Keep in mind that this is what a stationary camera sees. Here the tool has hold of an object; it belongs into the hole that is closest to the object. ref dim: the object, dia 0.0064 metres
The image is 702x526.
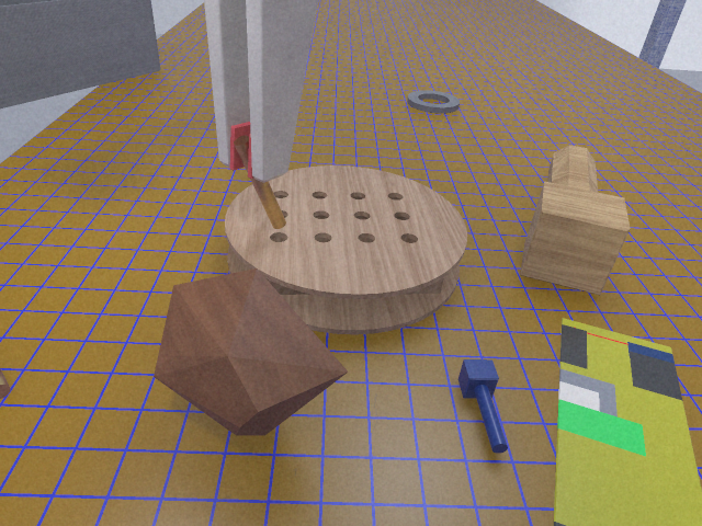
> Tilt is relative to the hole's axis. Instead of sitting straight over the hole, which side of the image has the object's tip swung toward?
Right
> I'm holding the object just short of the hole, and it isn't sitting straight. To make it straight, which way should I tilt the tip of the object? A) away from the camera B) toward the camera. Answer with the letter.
B
